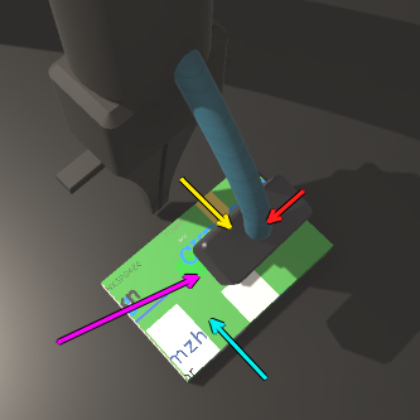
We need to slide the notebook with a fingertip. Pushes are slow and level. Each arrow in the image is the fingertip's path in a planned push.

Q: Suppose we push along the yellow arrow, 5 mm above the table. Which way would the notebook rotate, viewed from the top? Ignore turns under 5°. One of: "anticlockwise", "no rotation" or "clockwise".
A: clockwise
